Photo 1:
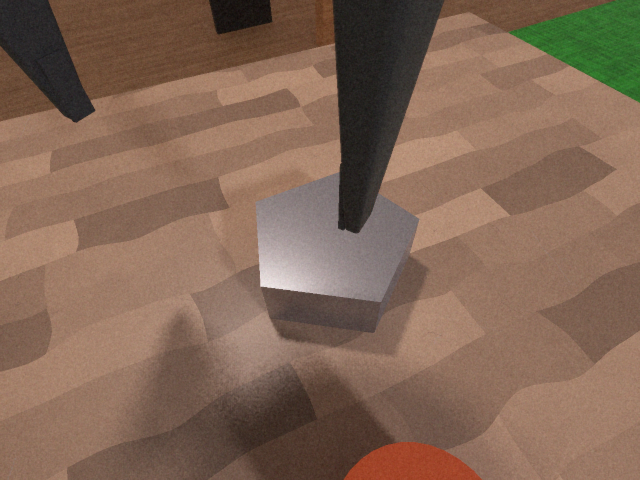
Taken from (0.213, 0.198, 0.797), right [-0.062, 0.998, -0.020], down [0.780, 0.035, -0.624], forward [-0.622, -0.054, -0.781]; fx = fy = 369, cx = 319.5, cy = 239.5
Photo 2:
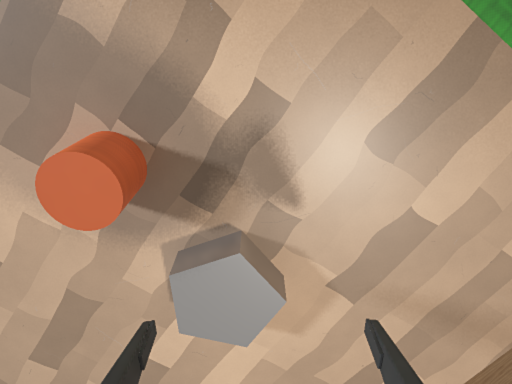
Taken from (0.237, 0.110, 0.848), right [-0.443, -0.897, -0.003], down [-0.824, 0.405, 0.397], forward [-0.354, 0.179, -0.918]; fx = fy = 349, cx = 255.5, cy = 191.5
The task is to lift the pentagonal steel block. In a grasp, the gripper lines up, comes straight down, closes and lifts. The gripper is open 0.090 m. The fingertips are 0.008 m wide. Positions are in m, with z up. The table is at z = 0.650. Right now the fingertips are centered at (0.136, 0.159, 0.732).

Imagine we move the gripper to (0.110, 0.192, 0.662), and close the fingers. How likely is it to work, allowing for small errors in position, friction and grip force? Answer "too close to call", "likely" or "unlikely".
likely

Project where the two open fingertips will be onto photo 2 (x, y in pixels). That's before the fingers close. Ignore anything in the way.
(162, 289) and (299, 288)
